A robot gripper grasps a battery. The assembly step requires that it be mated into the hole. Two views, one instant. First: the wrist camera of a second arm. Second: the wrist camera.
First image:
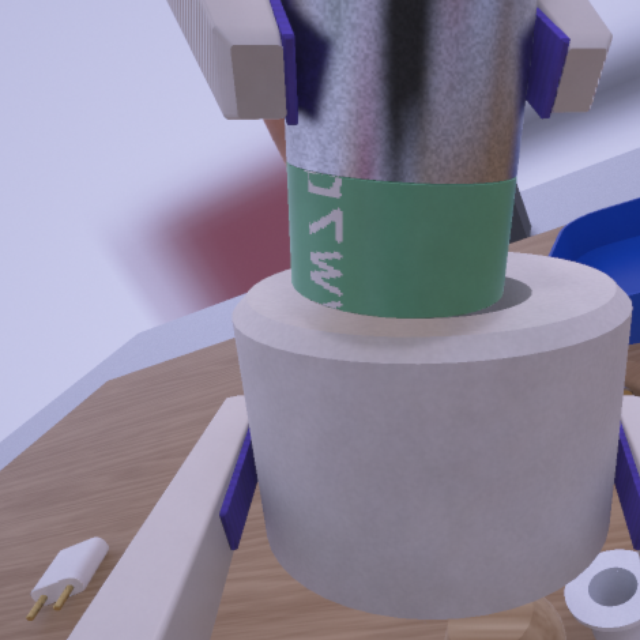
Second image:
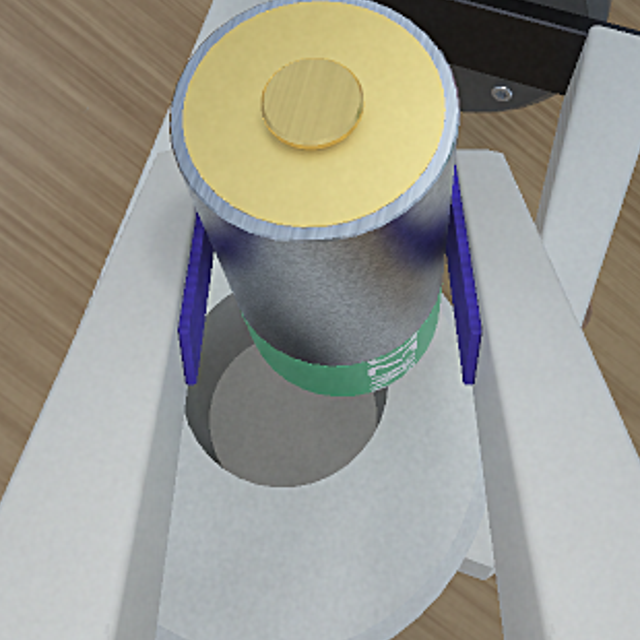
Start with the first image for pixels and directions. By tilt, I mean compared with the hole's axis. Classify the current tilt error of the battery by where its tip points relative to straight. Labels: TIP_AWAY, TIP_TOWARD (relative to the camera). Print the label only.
TIP_AWAY
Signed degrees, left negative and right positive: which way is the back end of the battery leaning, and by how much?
+5.0°
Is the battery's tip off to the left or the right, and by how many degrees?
The left, 5.0°
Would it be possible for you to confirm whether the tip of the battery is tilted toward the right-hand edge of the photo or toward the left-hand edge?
It is tilted toward the left-hand edge.
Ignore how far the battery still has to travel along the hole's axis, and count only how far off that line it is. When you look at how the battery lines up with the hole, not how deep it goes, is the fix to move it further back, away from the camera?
Yes
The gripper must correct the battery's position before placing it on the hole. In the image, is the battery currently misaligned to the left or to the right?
To the left
